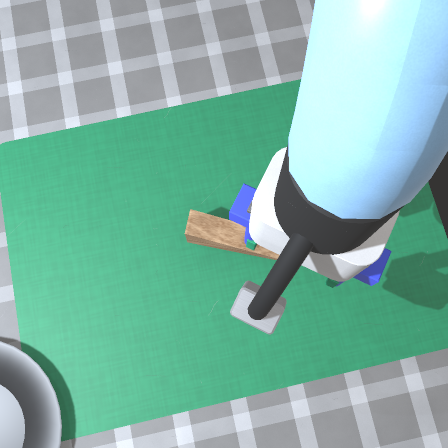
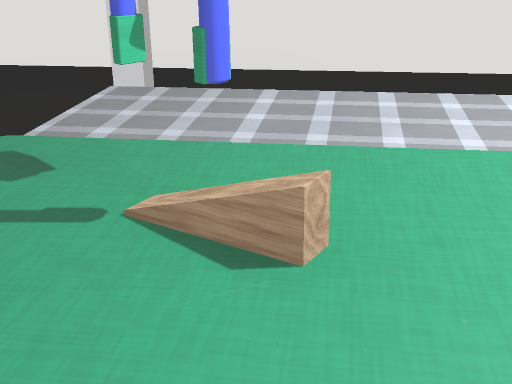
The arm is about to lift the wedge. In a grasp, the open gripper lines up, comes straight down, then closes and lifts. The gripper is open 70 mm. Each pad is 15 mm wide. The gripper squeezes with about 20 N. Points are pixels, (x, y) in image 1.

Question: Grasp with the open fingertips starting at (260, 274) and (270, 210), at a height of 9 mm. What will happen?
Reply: It's held firmly, and lifts cleanly.
